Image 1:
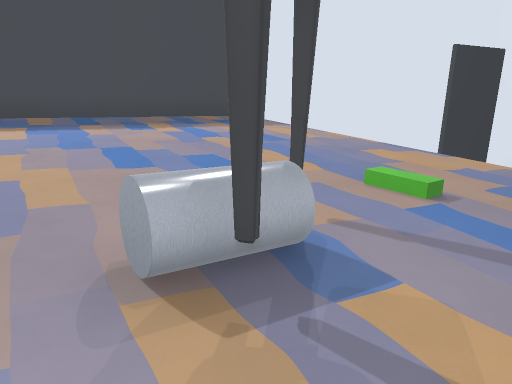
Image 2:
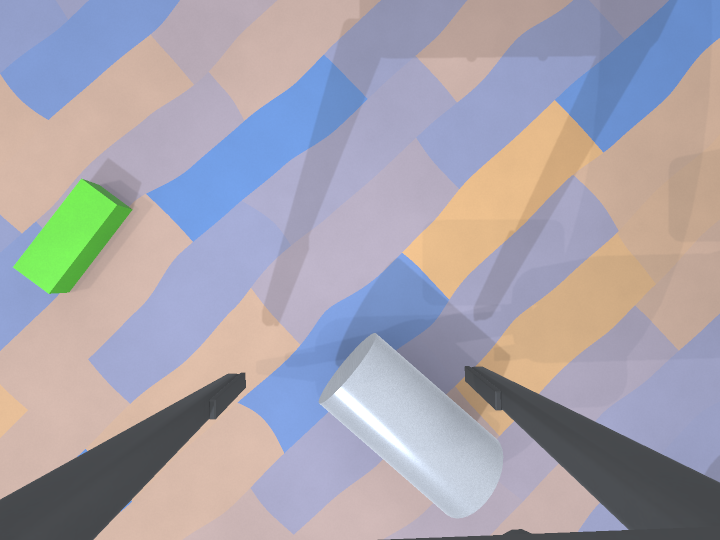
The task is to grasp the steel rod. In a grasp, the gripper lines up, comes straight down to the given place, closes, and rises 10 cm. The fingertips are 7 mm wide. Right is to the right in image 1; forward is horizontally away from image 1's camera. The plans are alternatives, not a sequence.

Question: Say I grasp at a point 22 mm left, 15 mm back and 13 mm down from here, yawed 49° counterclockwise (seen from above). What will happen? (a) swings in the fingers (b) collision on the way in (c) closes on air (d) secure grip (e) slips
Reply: d

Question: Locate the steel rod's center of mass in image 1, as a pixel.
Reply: (219, 213)

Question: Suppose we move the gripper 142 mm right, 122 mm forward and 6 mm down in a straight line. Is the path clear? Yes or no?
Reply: Yes

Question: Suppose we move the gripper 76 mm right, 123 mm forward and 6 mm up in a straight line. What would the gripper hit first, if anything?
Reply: The steel rod

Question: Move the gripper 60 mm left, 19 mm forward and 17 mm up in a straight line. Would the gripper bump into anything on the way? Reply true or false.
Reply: true
